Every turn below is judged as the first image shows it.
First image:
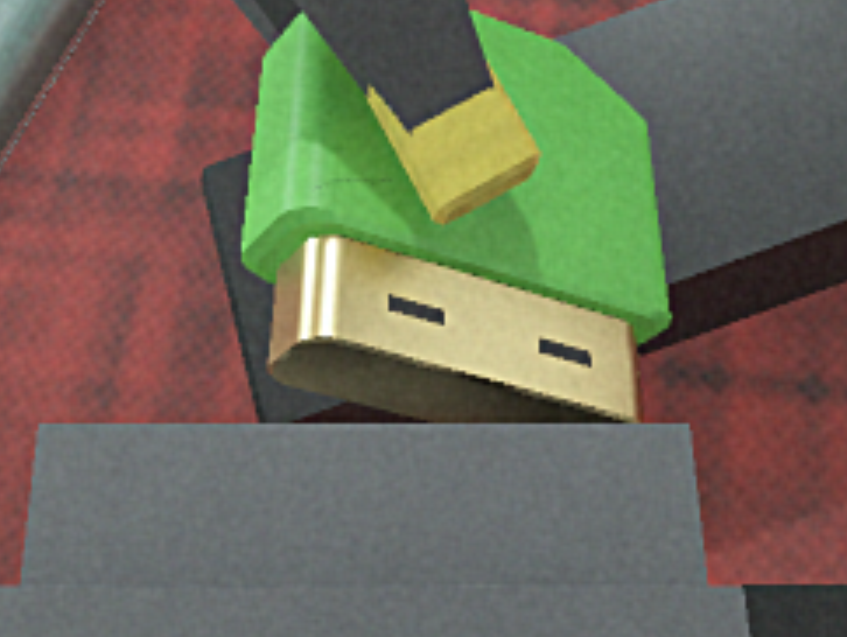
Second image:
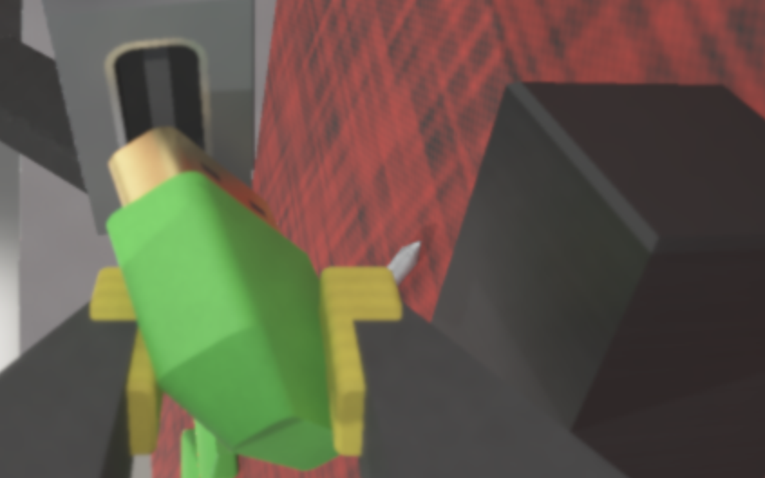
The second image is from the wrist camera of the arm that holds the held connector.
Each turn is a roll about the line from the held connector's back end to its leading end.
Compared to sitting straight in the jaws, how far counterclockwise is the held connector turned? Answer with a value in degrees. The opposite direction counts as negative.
-27

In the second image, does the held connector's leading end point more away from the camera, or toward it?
away

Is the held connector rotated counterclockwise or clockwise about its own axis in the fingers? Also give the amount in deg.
clockwise, 27°
